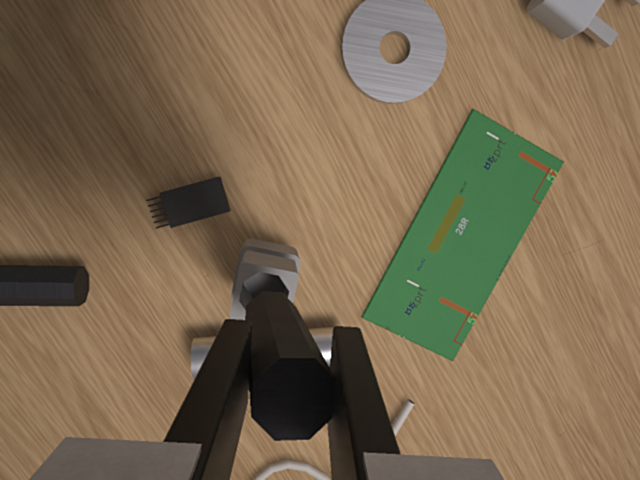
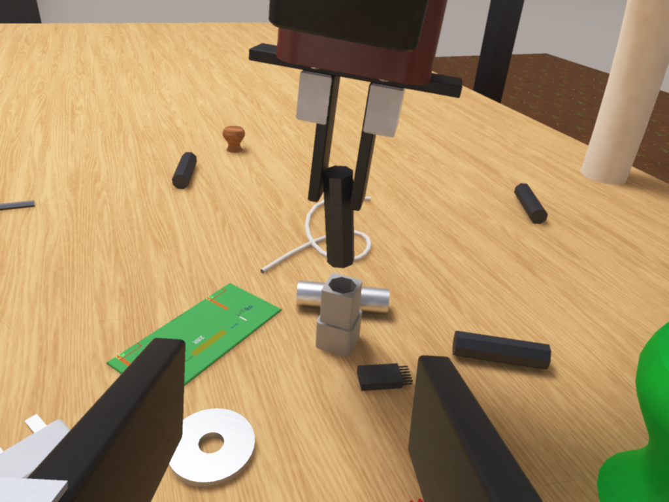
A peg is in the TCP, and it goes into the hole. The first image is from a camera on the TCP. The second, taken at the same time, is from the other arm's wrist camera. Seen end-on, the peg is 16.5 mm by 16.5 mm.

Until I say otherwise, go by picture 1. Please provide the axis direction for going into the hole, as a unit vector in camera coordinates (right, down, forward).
[-0.10, -0.14, 0.99]

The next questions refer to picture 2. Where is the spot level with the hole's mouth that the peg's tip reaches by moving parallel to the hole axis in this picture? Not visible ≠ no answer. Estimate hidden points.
[338, 282]

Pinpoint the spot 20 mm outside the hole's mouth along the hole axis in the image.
[344, 259]

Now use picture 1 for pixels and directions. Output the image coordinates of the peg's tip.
[270, 316]

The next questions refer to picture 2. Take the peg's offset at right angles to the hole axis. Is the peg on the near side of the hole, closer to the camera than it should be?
No

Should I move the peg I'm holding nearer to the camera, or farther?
I should move it nearer.

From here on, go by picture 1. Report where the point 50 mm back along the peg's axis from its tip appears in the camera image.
[287, 375]

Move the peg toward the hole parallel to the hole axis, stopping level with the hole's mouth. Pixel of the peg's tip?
[271, 301]

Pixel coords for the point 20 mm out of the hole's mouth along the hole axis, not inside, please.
[262, 312]

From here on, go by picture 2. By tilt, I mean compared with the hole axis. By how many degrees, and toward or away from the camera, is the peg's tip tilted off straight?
2 degrees, away from the camera.

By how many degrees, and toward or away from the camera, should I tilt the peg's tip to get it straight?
2 degrees, toward the camera.

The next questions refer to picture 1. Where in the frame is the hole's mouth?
[264, 296]

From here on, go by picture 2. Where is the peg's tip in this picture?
[340, 260]

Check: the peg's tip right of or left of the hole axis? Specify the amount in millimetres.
left, 2 mm

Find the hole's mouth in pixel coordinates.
[342, 285]

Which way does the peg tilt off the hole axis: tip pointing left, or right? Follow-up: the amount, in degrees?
right, 5 deg

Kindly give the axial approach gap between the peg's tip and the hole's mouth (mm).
18 mm

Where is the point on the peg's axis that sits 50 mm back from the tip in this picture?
[338, 190]

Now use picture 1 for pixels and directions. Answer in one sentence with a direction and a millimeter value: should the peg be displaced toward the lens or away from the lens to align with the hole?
It should be displaced 2 mm toward the lens.
